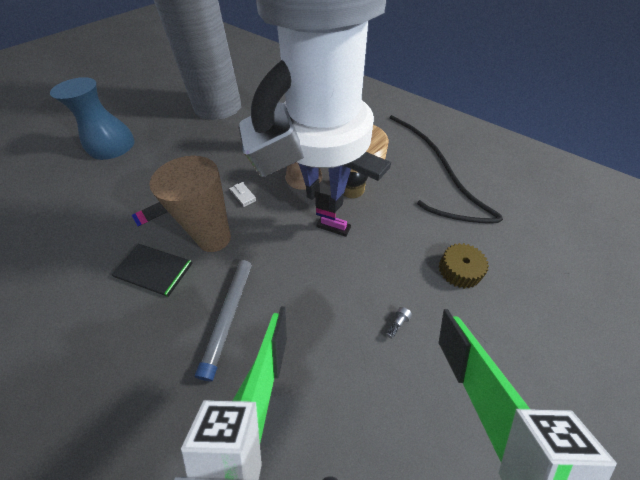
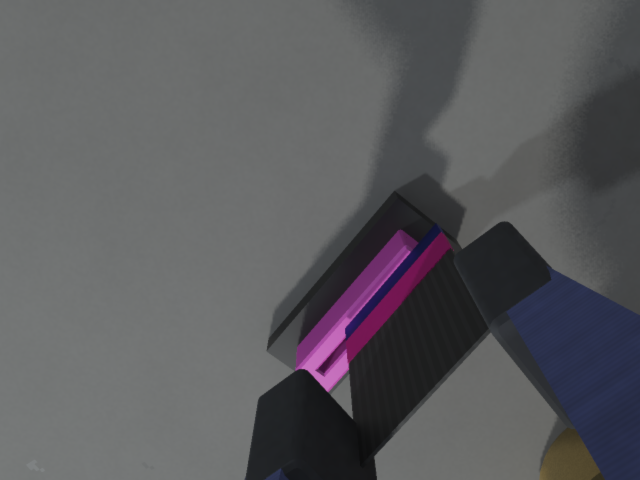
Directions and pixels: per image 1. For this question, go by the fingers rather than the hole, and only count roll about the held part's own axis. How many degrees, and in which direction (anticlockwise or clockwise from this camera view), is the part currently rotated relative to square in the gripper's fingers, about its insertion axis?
13.2°, anticlockwise
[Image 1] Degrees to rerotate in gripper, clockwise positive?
+13.2°
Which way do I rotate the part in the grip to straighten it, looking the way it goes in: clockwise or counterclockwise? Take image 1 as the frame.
clockwise
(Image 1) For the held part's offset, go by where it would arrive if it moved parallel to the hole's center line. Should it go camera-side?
Yes.
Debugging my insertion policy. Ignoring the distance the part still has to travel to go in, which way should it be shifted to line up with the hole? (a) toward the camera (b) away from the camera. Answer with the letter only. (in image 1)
a
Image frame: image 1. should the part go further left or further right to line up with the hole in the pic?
further right
